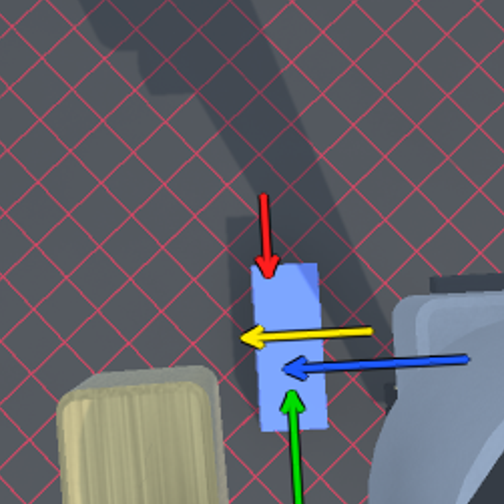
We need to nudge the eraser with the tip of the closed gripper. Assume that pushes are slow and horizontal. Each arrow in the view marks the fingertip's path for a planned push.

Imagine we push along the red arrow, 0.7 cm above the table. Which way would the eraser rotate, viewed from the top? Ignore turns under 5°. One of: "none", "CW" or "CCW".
none
